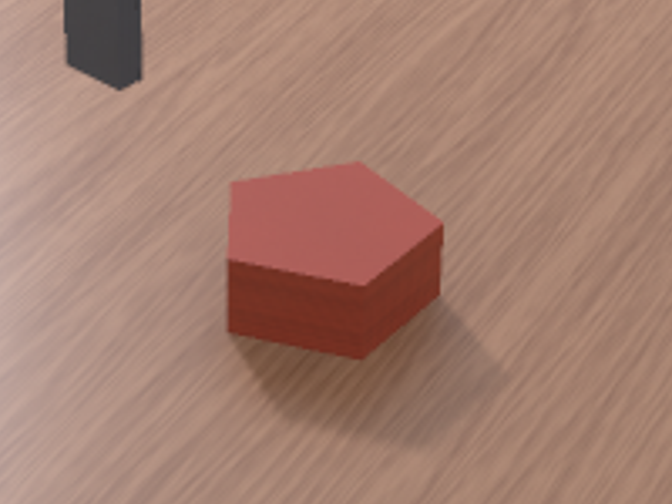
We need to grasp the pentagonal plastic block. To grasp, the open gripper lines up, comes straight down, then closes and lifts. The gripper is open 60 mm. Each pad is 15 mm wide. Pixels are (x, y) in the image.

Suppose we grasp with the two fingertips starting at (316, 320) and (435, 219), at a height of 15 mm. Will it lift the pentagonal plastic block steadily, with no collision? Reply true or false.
true
